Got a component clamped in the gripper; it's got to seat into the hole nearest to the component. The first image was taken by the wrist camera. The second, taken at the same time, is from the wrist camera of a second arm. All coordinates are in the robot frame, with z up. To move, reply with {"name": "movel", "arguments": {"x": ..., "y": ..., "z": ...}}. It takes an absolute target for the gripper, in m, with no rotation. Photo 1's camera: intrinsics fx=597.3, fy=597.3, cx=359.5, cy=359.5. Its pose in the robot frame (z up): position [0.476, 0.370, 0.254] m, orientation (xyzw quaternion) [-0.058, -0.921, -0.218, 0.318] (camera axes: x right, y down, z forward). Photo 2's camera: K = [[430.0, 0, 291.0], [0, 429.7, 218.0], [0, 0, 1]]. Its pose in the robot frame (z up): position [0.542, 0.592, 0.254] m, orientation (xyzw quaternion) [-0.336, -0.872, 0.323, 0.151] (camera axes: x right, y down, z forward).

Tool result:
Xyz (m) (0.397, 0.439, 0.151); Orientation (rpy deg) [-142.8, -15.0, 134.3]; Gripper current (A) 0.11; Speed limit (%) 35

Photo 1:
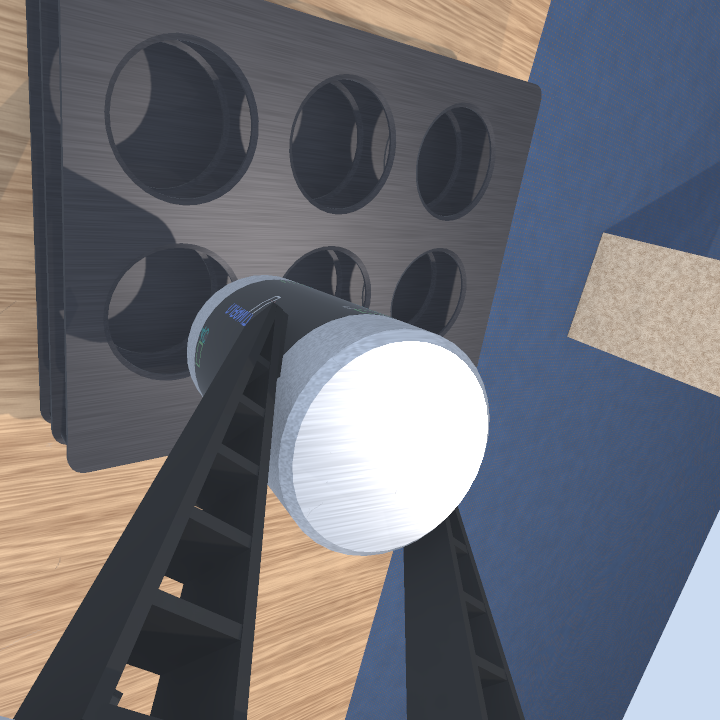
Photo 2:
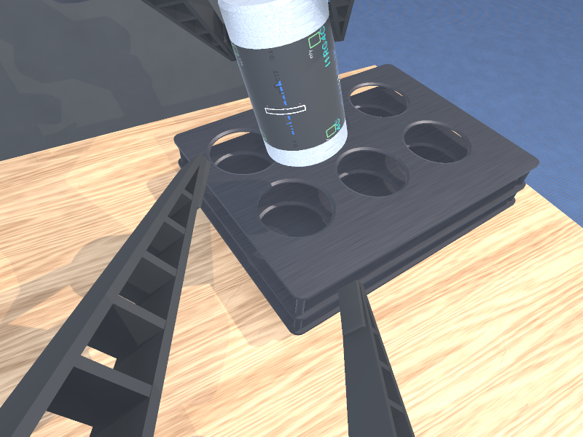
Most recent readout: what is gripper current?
0.11 A
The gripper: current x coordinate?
0.397 m
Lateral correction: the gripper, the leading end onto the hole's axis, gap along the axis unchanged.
{"name": "movel", "arguments": {"x": 0.405, "y": 0.442, "z": 0.151}}
